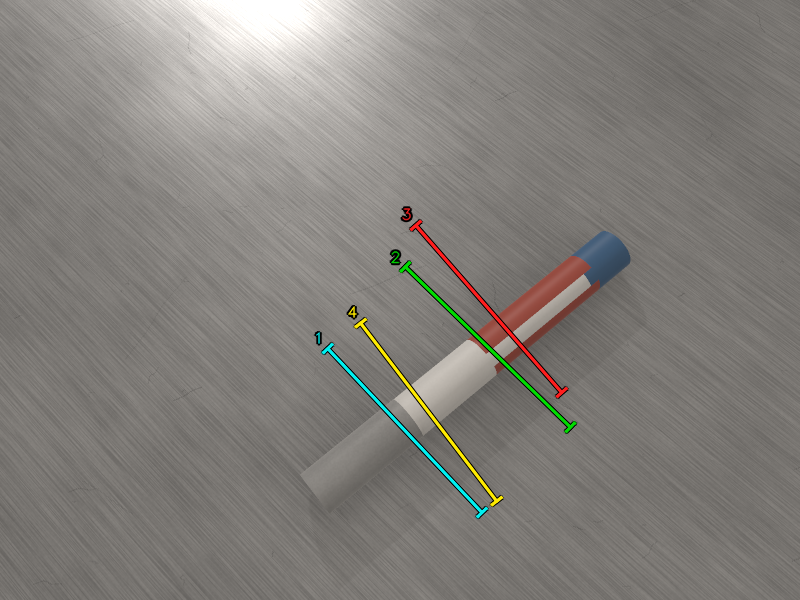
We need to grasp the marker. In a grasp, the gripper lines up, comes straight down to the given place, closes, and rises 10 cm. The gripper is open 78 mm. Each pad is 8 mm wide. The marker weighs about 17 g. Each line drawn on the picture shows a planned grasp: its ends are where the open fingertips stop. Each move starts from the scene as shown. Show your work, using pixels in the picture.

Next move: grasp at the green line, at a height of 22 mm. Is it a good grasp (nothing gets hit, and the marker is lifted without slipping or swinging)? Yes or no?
Open fingertips: [405, 266] and [570, 427]
Way in: clear.
Between the pads: nothing. They close 6 mm short of it.
Answer: No

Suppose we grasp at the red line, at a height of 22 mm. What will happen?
Open fingertips: [415, 225] and [561, 392]
Way in: clear.
Between the pads: nothing. They close 6 mm short of it.
Answer: The fingers miss it, and close on air.
